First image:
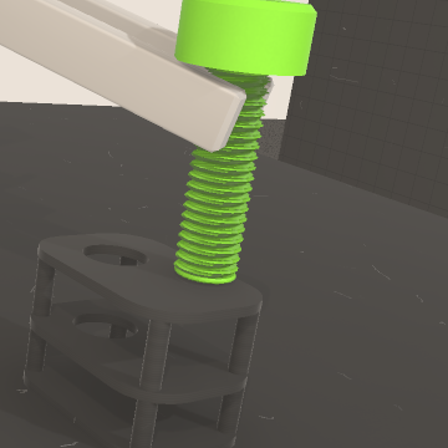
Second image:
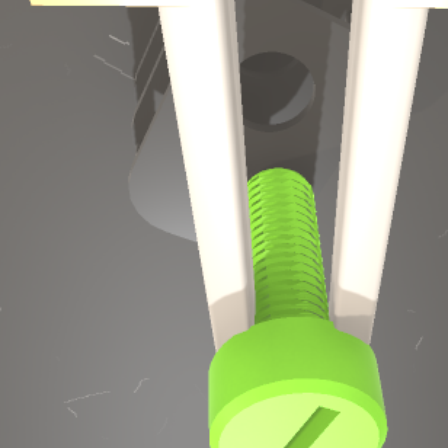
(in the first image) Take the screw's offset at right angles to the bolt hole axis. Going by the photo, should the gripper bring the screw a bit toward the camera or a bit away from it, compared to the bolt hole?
A bit away from the camera, 7.6 mm.
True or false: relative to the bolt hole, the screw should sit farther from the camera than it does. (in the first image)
True
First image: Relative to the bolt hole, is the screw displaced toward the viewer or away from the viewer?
Toward the viewer
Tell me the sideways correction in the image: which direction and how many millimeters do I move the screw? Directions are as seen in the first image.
Left, 23.1 mm
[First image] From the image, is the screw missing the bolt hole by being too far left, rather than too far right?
No
